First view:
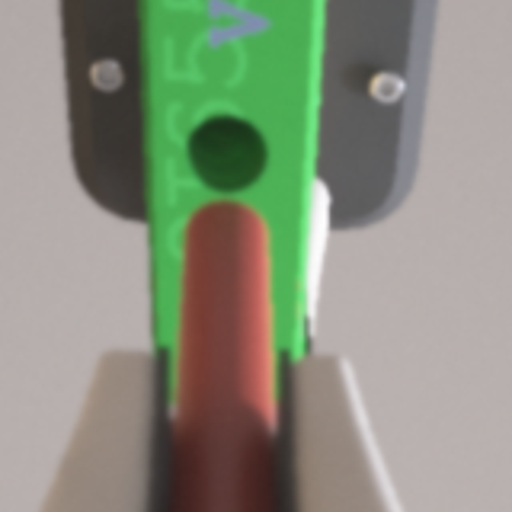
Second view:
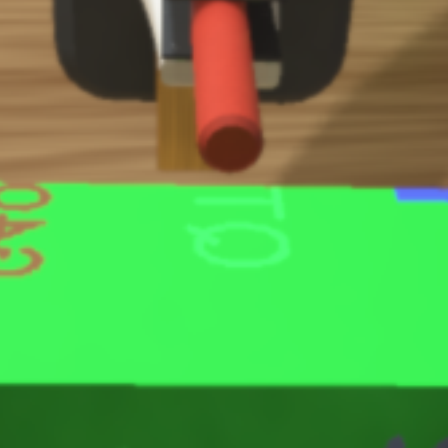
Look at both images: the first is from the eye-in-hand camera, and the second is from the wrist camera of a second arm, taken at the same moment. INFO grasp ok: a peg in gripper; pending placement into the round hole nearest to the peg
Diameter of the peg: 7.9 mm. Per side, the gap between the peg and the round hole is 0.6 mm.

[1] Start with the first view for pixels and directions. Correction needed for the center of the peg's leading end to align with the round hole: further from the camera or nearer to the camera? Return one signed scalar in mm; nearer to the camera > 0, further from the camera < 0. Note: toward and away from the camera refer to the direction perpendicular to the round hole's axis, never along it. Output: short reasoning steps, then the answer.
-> The first view: tip at (225, 232), round hole at (226, 154)
The second view: tip at (231, 148), round hole at (208, 263)
Let g be the gap along the axis, d the offset away from the first view's camera, and s the offset to the right in the first view
s ≈ 0.0 mm
In the first view it looks 7.1 mm out along the axis: 0.44 g + 0.9 d = 7.1
In the second view it looks 13.3 mm out along the axis: 0.59 g + 0.07 d + 0.81 s = 13.3
Solving: g = 22.9 mm, d = -3.3 mm
Answer: -3.3
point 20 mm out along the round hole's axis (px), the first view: (225, 248)
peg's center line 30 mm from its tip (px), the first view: (223, 425)
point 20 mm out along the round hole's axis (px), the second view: (202, 161)
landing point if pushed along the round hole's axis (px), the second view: (241, 263)
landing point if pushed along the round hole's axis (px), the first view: (226, 124)
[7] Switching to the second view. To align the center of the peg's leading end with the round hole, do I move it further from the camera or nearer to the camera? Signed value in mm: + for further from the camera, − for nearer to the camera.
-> -0.4
